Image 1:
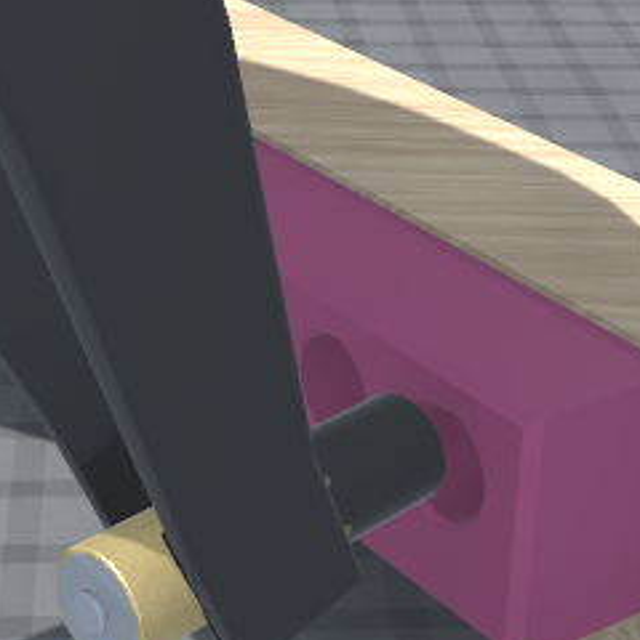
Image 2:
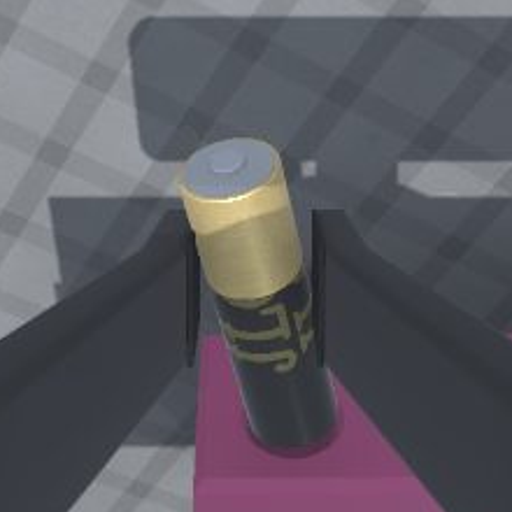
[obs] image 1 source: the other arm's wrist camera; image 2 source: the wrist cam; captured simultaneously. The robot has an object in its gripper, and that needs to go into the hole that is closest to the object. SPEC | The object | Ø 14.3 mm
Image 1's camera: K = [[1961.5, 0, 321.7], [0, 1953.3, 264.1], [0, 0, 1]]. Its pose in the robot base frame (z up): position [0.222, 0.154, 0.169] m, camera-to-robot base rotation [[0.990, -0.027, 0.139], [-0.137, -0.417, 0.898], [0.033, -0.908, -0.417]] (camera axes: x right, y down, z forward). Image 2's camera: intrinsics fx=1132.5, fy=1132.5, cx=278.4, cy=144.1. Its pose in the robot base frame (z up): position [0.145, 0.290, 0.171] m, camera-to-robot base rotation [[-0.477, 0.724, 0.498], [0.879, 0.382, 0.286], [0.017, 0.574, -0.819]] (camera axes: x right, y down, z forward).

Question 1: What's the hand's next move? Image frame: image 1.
Tilt the object's back end 7° up in the image and 9° farther from the camera, pivoting on its leading end. Move the object 0.4 cm down in the image and 0.3 cm farther from the camera. Then guide it straight in.
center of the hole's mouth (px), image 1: [440, 466]
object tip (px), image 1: [402, 446]
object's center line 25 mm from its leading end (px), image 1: [260, 522]
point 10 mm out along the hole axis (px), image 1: [377, 488]
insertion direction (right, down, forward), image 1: [0.81, -0.22, 0.54]
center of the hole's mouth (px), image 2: [292, 417]
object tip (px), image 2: [293, 414]
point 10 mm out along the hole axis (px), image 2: [293, 375]
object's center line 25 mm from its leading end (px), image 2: [263, 301]
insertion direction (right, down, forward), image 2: [-0.01, 0.82, 0.57]
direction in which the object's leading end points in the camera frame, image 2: [0.19, 0.80, 0.56]
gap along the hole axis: 0.6 cm
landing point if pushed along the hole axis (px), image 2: [293, 441]
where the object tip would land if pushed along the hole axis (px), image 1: [443, 432]
